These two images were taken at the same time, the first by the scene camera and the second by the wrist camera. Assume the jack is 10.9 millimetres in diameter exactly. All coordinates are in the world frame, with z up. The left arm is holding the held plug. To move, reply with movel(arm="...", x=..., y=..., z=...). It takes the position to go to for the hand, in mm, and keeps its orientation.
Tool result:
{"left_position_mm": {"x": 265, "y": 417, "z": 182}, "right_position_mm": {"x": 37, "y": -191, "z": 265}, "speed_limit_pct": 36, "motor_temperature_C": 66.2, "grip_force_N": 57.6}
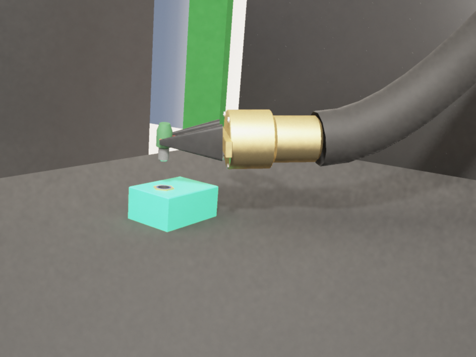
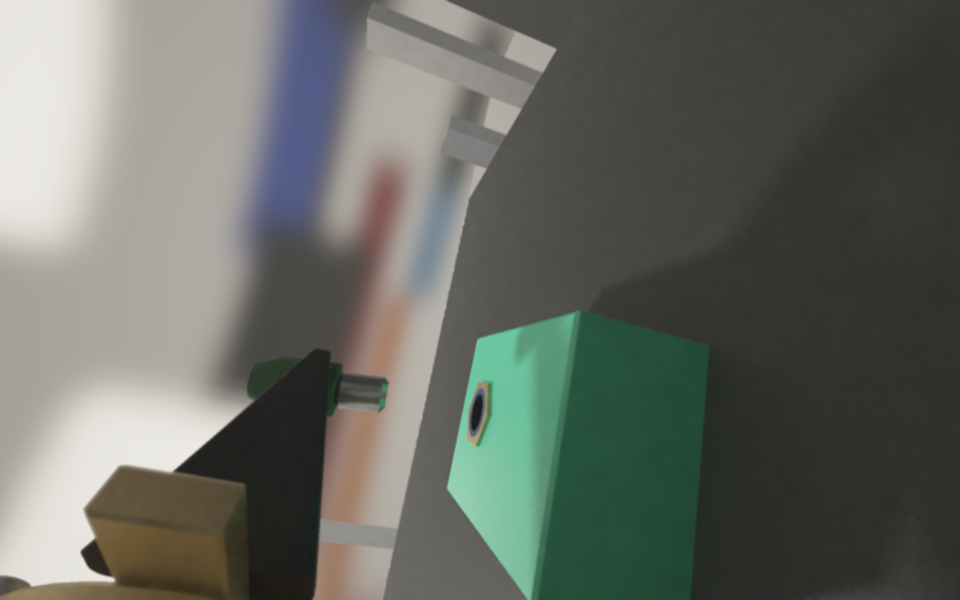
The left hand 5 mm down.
movel(arm="left", x=265, y=417, z=177)
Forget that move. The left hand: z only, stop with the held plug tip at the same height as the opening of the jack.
movel(arm="left", x=265, y=417, z=155)
